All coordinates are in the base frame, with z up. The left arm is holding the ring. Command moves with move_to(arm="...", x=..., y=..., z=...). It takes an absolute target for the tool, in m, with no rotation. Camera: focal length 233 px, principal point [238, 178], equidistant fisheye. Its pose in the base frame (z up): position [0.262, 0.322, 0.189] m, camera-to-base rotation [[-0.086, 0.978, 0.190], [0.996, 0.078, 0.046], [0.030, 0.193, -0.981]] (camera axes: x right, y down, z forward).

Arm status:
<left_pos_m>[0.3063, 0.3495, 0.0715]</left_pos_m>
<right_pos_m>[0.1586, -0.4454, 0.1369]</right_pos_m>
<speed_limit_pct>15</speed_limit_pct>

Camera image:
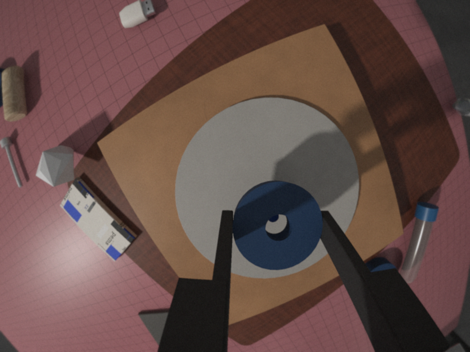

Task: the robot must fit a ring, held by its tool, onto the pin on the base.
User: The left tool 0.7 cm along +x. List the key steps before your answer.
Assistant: Now at [0.3063, 0.3495, 0.0715]
Move by [0.0070, 0.0000, 0.0000]
x: 0.3063 + 0.0070 = 0.3133
y: 0.3495 + 0.0000 = 0.3495
z: 0.0715 + 0.0000 = 0.0715
Answer: move_to(arm="left", x=0.3133, y=0.3495, z=0.0715)
